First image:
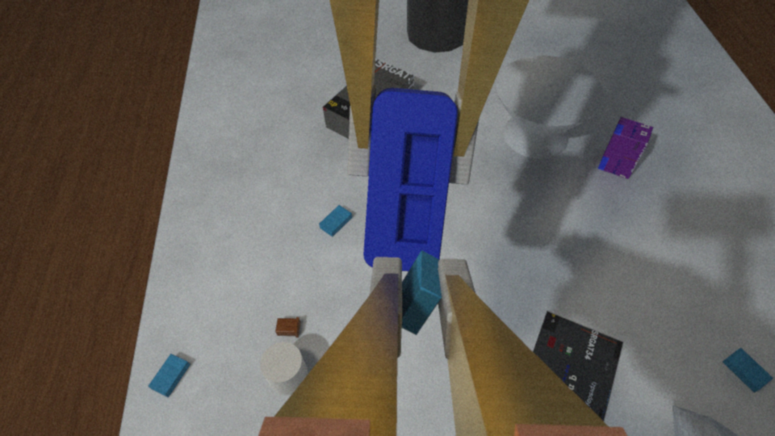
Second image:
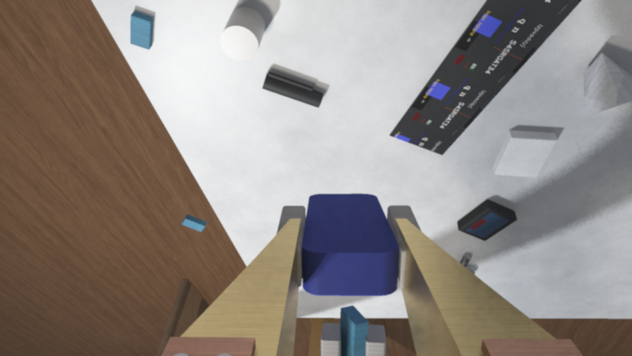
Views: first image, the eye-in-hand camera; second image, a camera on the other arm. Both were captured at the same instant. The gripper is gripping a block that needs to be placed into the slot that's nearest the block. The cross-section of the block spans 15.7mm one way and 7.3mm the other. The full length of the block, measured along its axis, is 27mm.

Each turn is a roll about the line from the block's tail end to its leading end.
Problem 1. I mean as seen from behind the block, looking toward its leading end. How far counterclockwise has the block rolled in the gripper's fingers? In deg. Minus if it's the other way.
-28
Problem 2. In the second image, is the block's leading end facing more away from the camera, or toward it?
toward
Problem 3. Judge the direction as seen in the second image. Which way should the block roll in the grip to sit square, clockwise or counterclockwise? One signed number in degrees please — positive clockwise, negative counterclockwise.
28
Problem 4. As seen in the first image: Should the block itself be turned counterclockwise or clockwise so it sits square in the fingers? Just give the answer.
counterclockwise
